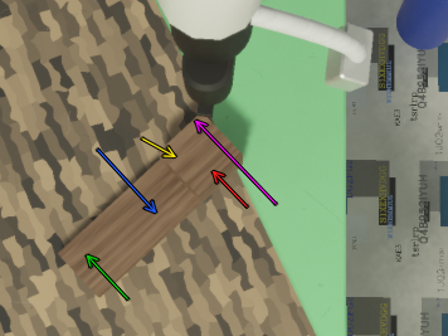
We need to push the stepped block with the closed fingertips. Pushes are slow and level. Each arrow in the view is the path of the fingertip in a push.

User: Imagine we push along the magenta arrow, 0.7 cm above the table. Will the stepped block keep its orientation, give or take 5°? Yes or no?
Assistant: No
